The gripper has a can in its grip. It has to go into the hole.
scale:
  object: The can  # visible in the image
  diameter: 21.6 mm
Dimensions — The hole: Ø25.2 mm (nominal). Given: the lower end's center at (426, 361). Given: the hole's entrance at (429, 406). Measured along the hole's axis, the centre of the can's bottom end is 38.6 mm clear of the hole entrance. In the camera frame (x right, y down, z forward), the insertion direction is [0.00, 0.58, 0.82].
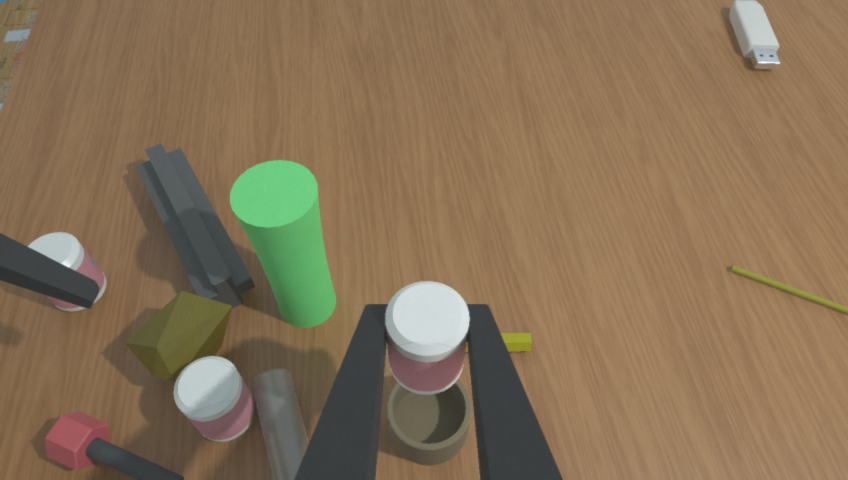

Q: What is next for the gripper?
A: It's lined up and straight, so push it straight in.

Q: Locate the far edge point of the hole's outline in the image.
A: (429, 372)

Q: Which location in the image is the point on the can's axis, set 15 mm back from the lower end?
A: (426, 338)

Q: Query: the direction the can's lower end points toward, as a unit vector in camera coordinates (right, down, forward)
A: [-0.01, 0.58, 0.81]

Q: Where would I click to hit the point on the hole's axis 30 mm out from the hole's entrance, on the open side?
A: (429, 371)

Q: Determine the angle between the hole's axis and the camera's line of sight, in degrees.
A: 20

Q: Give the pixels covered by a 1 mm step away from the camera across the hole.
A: 2.8

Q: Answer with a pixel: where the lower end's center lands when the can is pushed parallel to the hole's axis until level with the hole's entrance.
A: (425, 409)
